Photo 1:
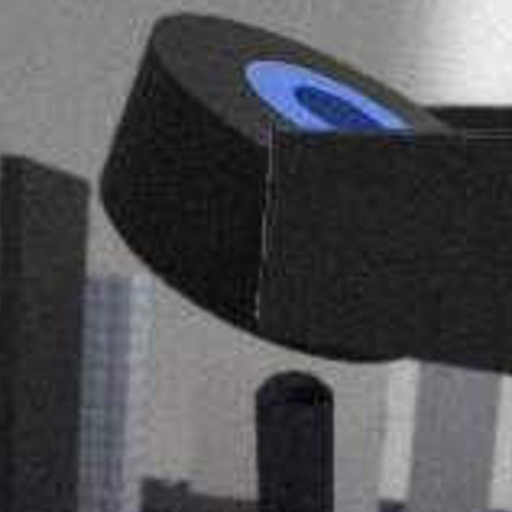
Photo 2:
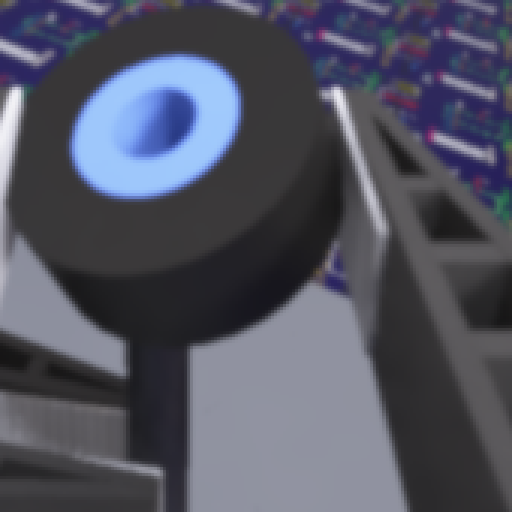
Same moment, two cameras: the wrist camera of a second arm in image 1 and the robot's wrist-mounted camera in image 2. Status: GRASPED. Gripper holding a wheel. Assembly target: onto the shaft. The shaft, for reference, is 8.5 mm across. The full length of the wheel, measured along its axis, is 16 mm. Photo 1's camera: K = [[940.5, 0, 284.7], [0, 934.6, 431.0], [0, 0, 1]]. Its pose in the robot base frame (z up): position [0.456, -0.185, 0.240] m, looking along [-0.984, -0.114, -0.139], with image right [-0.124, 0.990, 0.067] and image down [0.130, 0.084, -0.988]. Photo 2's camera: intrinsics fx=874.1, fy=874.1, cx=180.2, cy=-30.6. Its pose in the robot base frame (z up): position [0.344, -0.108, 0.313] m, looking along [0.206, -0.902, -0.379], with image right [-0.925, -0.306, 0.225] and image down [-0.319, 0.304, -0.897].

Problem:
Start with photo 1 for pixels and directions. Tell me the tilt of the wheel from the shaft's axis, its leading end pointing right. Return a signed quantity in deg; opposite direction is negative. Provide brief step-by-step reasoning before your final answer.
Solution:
Leading end at [273, 251]
10 mm back along its center line: [313, 169]
If it were straight, that would be at [270, 154]
The difference has a component of 42.6 px right
At about 9.91 px/mm, that's 42.6 / 9.91 = 4.3 mm
Its tail end leans asin(4.3 / 10) = 25° that way, so its leading end points left
So: -25
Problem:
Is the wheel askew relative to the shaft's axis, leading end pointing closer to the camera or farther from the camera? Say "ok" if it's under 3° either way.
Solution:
farther
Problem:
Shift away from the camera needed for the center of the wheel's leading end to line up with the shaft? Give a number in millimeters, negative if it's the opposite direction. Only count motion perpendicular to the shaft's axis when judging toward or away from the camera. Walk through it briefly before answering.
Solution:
Photo 1: leading end at [273, 251], shaft at [293, 378]
Photo 2: leading end at [196, 202], shaft at [157, 294]
Let g be the gap along the axis, d the offset away from photo 1's camera, and s the offset to the right in photo 1
s ≈ -1.8 mm
In photo 1 it looks 13.5 mm out along the axis: 0.95 g + 0.32 d = 13.5
In photo 2 it looks 4.9 mm across the axis (right is positive): 0.98 d - 0.19 s = 4.9
Solving: g = 12.6 mm, d = 4.7 mm
So: -4.7
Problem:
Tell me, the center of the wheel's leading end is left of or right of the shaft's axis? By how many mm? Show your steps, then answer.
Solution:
Leading end at [273, 251], shaft at [293, 378]
Gap along the axis ≈ 12.7 mm
Pushed straight on, it lands at [276, 365]
Its miss has a component of 17.0 px left
Scale that way ≈ 9.21 px/mm
Offset = 17.0 / 9.21 = 1.8 mm
So: left, 1.8 mm
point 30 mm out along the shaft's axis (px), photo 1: [287, 78]
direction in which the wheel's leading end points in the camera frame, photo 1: [-0.41, 0.73, 0.55]
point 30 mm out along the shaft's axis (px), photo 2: [156, 78]
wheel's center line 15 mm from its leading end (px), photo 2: [157, 128]
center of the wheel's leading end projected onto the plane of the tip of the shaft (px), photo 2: [195, 289]
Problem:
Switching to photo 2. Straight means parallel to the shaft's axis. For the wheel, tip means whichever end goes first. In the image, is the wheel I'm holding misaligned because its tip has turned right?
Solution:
Yes
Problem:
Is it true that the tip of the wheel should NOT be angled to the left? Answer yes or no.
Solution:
no
